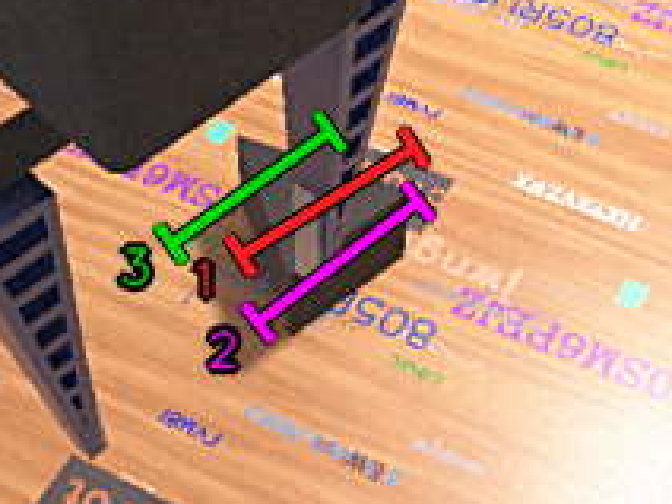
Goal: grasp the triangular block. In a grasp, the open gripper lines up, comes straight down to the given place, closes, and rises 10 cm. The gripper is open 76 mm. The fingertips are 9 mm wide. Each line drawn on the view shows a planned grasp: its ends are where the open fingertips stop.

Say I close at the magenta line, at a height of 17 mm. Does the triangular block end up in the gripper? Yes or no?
Yes
